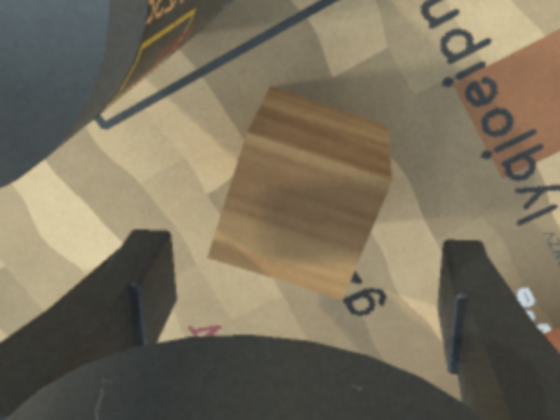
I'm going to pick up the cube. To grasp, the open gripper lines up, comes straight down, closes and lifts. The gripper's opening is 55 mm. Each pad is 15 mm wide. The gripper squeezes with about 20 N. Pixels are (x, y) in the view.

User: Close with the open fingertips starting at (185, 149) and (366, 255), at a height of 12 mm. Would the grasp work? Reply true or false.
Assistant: true
